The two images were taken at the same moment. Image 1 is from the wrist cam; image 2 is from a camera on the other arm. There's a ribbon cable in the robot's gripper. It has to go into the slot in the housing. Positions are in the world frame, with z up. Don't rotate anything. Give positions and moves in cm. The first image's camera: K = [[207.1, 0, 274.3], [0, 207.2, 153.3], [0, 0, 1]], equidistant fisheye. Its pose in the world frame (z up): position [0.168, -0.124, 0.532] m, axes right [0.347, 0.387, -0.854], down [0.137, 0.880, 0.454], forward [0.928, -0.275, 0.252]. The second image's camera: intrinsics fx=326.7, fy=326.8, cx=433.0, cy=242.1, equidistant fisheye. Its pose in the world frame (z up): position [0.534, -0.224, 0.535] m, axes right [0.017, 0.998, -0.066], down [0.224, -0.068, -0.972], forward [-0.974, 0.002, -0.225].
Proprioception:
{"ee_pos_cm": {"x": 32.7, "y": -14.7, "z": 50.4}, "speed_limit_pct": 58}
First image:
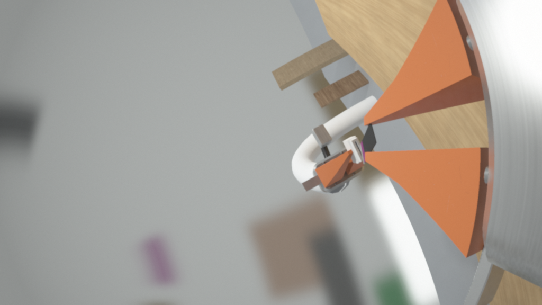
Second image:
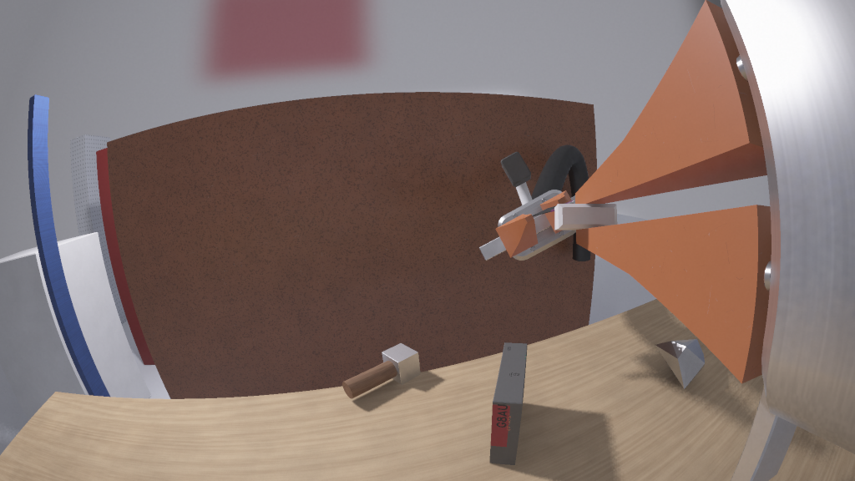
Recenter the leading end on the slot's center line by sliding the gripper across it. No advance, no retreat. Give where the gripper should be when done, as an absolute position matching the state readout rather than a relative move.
{"x": 33.0, "y": -14.8, "z": 49.3}
